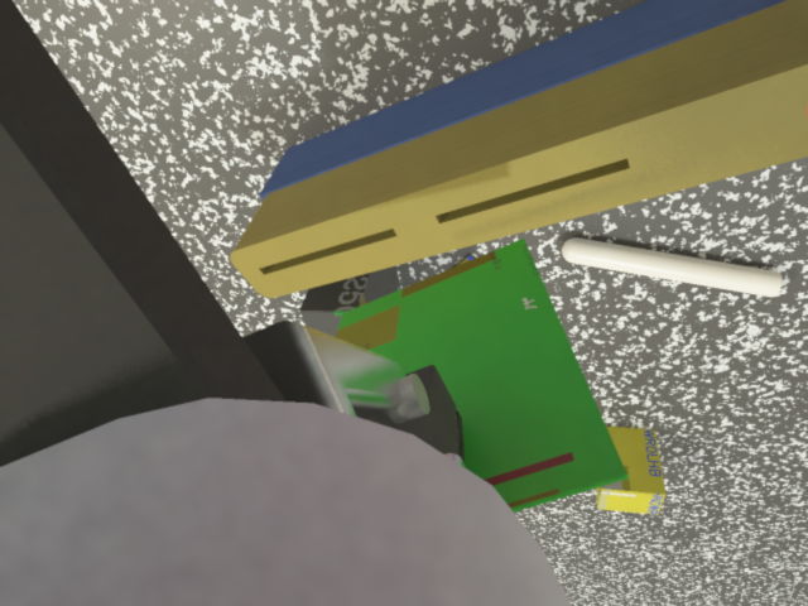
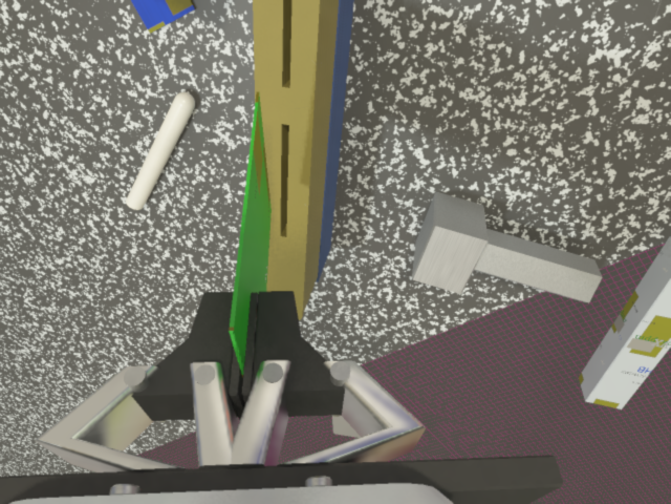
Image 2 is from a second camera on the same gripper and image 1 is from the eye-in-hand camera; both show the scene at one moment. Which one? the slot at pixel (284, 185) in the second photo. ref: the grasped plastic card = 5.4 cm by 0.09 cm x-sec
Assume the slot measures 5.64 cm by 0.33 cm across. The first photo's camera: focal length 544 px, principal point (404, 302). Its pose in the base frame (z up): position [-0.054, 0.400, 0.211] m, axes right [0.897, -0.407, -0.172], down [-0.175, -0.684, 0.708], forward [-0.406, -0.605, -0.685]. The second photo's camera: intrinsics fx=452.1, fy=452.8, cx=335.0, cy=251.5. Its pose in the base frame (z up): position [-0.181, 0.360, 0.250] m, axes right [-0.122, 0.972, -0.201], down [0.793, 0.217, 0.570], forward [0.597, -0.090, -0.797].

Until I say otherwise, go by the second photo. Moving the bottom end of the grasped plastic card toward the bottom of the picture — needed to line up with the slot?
Yes

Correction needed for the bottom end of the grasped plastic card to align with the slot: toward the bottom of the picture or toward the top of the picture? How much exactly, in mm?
Down, 25.7 mm

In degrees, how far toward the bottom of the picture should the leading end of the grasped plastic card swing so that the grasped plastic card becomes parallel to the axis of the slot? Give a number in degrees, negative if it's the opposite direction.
16

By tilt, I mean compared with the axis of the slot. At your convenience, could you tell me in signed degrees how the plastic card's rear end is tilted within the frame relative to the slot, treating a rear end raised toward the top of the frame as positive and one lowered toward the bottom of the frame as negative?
-16°

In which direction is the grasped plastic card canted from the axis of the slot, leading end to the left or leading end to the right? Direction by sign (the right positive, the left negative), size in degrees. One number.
-14

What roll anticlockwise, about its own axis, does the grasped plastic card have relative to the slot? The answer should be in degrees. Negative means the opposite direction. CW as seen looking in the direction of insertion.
1

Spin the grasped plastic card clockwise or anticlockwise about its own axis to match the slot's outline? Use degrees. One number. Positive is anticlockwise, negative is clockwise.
-1

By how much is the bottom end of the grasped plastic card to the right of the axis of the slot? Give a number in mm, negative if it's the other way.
3.0
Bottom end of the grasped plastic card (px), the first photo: (430, 278)
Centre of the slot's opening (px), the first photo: (525, 193)
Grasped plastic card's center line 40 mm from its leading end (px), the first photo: (427, 354)
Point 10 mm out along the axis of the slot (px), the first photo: (524, 214)
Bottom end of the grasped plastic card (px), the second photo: (264, 158)
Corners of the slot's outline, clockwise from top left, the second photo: (281, 123), (289, 125), (286, 237), (280, 236)
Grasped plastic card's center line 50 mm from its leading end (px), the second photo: (256, 268)
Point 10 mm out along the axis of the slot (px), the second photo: (277, 195)
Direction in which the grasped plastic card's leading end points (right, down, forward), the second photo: [-0.05, -0.78, 0.62]
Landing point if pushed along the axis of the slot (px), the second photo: (287, 130)
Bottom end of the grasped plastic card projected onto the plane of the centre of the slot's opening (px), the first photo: (443, 215)

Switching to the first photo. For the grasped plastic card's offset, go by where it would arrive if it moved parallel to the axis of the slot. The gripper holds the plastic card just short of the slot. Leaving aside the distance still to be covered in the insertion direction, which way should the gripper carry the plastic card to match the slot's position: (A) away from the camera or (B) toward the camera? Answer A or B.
B

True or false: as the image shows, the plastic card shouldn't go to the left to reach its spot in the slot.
True

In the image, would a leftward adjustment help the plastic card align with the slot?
No
